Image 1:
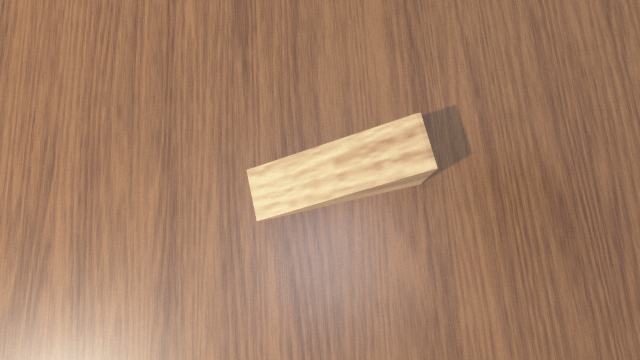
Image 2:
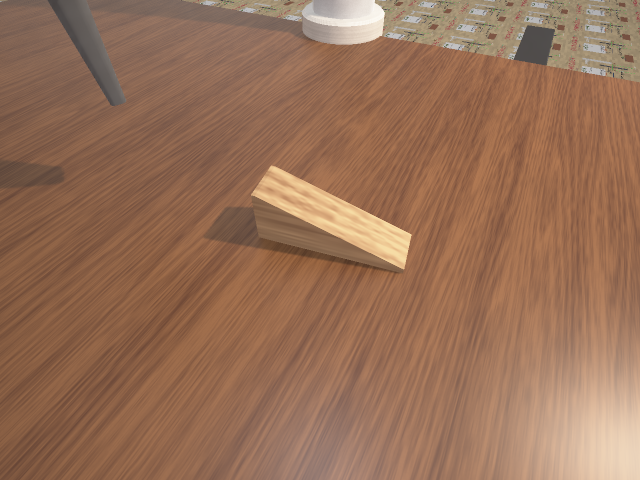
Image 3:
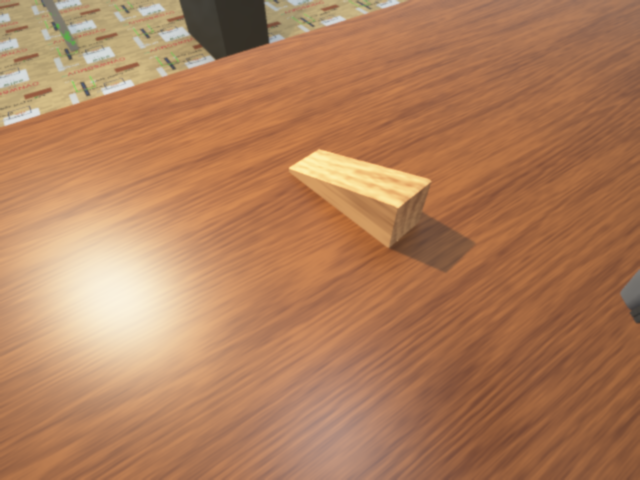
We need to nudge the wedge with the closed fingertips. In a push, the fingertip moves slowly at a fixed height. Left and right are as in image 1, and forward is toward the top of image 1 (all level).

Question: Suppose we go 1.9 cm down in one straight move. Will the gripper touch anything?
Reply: No
